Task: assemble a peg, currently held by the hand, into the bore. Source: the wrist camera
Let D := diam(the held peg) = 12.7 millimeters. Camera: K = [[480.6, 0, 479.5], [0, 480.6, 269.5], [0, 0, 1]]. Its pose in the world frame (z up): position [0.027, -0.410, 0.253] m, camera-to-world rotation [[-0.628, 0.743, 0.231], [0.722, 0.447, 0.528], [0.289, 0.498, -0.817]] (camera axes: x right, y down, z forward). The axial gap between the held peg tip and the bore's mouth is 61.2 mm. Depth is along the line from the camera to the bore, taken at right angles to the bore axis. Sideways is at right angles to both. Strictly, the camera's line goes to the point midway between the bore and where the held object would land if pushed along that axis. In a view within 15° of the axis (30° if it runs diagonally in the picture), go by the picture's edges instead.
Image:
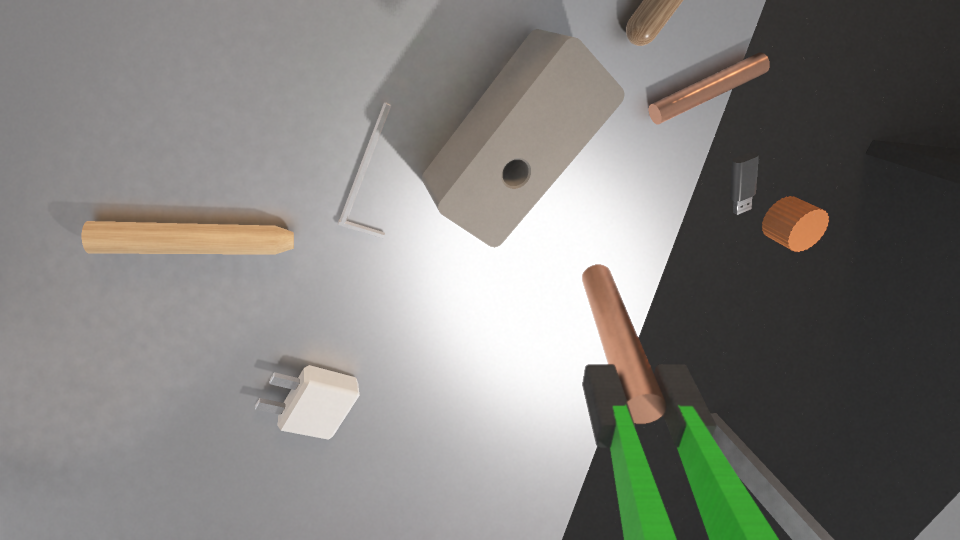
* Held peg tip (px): (596,276)
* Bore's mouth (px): (516,173)
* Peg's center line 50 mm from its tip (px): (625,357)
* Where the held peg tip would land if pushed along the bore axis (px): (539,217)
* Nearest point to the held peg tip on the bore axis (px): (571,226)
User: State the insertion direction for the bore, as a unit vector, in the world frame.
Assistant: [0.00, 0.00, -1.00]
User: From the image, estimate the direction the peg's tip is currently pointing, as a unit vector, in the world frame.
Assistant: [-0.20, 0.21, -0.96]
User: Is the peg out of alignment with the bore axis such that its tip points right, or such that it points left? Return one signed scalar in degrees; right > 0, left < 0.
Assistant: 13
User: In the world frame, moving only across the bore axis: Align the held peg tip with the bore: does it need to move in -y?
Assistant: Yes
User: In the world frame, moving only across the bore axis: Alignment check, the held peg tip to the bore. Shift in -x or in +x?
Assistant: -x
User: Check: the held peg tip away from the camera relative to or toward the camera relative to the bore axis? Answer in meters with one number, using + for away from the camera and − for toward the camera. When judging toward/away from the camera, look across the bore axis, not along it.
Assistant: 0.0285
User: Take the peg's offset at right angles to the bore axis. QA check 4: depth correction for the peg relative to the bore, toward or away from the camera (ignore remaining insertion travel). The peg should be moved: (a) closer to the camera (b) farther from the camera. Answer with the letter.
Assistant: a
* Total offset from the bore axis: 0.0294 m
